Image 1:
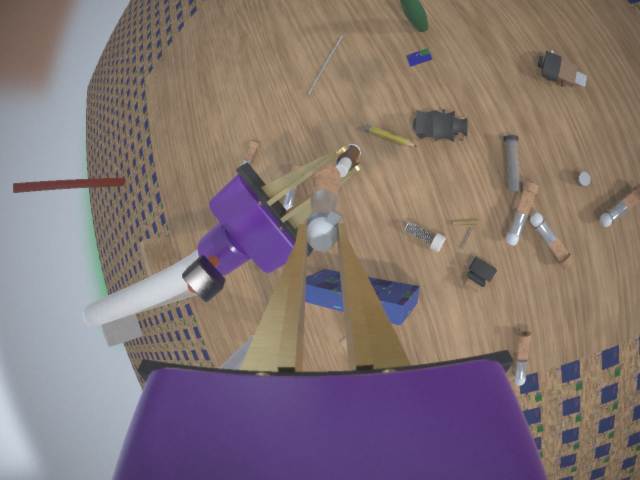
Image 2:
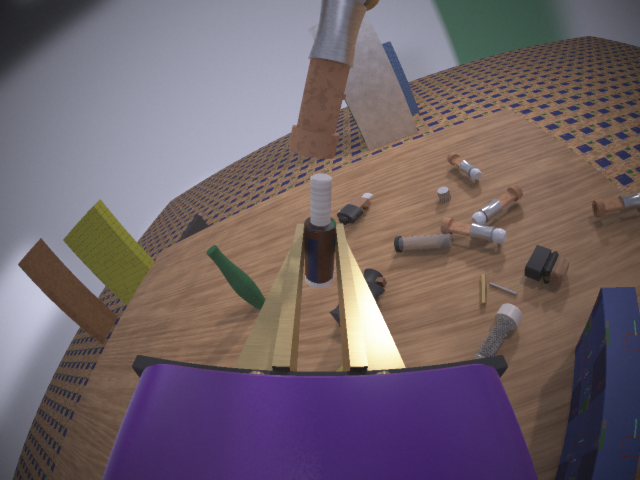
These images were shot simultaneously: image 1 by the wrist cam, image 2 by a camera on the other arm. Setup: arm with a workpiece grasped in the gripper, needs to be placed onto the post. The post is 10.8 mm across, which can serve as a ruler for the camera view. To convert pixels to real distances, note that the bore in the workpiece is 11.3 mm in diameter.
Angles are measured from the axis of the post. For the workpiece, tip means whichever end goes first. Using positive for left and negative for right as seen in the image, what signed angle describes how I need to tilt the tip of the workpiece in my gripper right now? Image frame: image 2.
-11°
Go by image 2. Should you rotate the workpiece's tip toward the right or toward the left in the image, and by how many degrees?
Toward the right, 11°
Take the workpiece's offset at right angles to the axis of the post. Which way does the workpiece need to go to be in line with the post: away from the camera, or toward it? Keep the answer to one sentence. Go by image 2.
It needs to go away from the camera.
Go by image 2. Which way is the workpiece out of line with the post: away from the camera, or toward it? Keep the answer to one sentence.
It is out of line toward the camera.
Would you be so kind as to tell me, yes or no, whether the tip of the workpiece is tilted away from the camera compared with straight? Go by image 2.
No
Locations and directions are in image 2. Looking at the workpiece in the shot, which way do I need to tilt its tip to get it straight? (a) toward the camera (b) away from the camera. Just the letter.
b
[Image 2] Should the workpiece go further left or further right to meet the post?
right
